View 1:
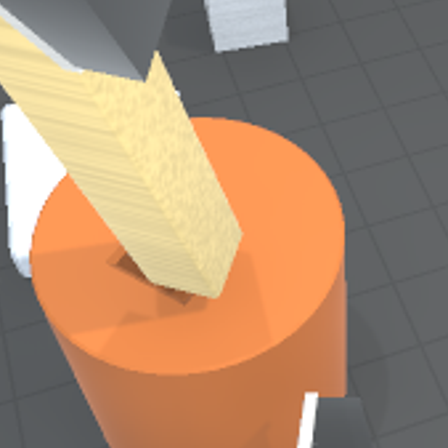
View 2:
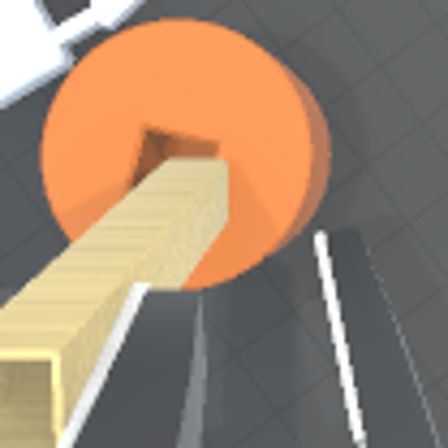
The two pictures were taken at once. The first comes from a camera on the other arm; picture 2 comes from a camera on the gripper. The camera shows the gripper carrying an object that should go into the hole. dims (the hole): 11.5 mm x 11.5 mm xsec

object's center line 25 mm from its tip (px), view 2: (158, 234)
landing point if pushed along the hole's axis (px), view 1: (199, 273)
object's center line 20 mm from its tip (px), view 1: (154, 186)
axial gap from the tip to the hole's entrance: 4 mm
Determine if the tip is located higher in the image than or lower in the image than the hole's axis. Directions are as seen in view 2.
lower
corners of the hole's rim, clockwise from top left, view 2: (144, 129), (214, 146), (196, 217), (126, 200)
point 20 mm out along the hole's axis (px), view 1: (150, 153)
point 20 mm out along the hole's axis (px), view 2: (143, 174)
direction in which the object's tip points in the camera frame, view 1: [0.06, 0.41, 0.91]
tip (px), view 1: (195, 255)
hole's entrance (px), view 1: (174, 248)
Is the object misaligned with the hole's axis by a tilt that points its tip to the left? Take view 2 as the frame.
no
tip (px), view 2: (196, 191)
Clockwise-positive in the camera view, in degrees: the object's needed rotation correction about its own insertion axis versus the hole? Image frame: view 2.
14°
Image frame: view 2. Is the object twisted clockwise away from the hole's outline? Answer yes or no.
No
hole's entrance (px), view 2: (170, 173)
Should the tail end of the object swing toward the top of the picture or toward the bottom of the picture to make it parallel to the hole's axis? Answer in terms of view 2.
up
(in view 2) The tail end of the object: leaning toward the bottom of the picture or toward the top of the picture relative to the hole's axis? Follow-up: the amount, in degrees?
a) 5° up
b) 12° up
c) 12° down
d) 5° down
c
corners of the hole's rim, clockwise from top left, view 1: (165, 202), (233, 236), (183, 297), (114, 260)
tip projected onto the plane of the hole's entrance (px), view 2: (200, 190)
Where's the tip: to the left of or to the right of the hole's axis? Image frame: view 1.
right
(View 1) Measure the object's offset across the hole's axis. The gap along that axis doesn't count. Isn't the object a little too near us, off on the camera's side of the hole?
Yes
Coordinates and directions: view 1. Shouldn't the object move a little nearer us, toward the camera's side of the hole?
No
